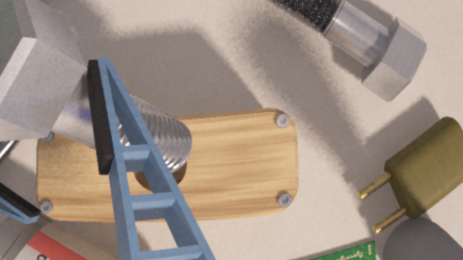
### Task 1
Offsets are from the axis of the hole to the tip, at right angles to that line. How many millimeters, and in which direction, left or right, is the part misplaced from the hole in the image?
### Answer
4.7 mm, right
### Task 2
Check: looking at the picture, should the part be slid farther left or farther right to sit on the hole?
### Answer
Farther left
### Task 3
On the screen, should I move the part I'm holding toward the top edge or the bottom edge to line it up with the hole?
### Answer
bottom
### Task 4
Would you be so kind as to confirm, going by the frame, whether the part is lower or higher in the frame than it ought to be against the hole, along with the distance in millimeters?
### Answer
Higher, 6.5 mm
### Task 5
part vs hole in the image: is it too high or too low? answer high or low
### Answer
high
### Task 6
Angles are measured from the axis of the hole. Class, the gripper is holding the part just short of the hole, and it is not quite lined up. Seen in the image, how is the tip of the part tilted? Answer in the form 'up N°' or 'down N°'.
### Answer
down 16°
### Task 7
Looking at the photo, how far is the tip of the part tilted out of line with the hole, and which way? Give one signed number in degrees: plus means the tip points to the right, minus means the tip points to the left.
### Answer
24°
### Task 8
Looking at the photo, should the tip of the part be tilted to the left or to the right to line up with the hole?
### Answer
To the left.
